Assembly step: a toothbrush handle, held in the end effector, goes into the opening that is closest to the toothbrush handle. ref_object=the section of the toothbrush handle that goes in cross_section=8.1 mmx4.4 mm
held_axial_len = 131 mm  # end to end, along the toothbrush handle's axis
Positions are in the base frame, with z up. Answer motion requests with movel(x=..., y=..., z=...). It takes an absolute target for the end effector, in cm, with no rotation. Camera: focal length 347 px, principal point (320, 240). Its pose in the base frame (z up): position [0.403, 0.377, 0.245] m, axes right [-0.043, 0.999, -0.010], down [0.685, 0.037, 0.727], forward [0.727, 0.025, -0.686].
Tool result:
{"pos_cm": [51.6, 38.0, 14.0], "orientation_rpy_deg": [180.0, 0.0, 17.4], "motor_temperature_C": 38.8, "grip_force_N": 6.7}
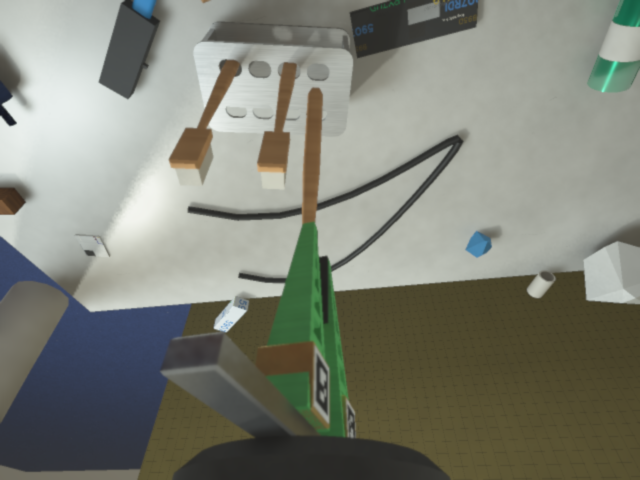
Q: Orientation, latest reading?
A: [180.0, 0.0, 17.4]
